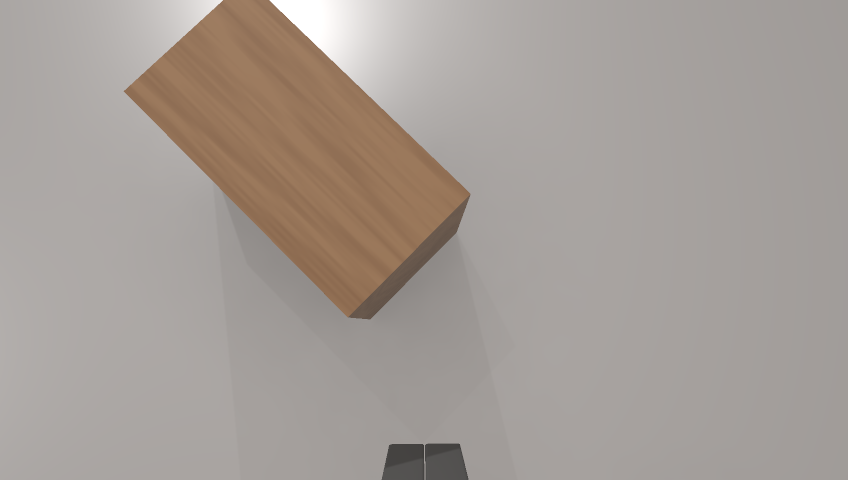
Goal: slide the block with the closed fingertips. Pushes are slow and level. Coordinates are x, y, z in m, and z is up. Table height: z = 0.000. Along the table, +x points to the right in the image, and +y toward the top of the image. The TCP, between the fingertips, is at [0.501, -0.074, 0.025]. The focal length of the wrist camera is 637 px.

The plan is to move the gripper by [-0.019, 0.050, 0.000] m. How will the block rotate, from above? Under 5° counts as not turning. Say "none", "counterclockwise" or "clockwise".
none
